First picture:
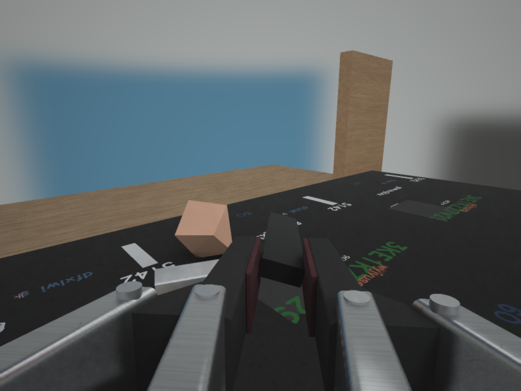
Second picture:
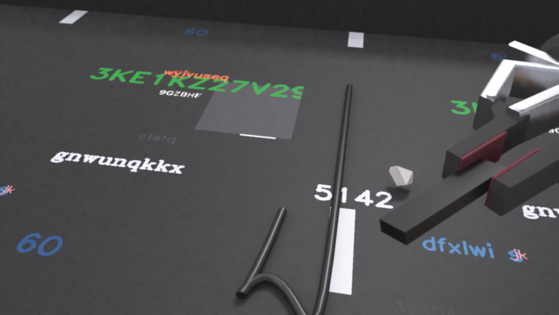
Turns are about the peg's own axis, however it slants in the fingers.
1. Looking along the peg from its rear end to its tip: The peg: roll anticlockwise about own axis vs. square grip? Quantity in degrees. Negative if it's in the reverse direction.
-14.3
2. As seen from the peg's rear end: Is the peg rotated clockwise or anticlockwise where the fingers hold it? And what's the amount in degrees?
clockwise, 14.3 degrees
